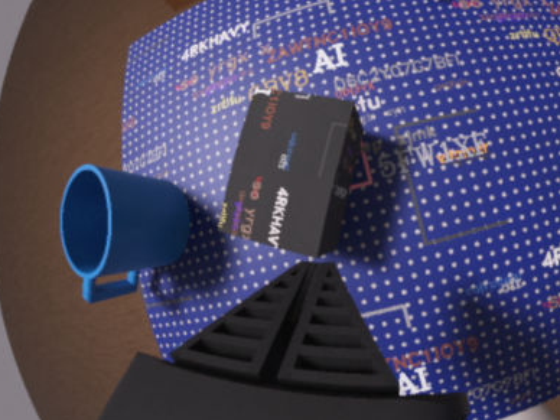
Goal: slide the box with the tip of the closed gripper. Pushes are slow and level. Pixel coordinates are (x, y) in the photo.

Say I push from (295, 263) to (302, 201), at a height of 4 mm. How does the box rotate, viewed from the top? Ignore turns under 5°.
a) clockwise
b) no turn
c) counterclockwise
b

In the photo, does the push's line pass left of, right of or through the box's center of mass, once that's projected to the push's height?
Through it
